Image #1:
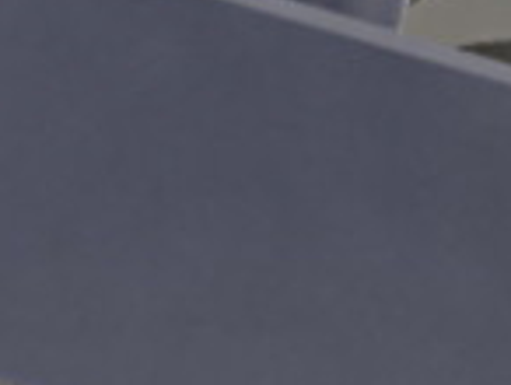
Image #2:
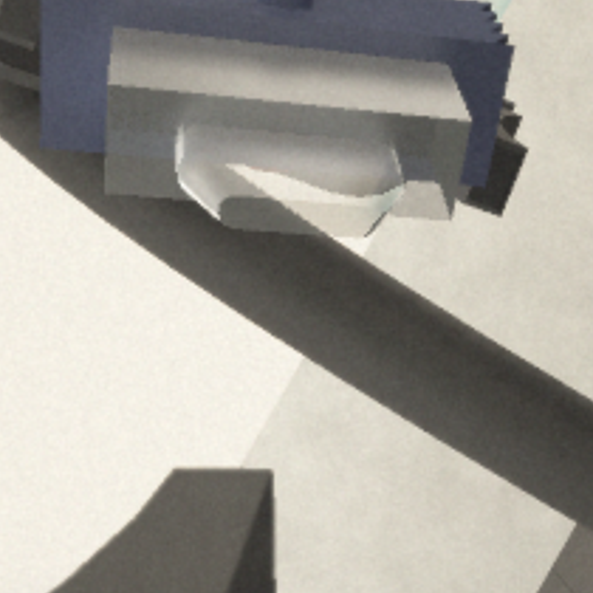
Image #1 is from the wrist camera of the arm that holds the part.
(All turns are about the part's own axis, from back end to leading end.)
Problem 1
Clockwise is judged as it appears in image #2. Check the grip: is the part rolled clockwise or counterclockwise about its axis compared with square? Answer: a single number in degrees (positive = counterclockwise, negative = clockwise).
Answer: 15
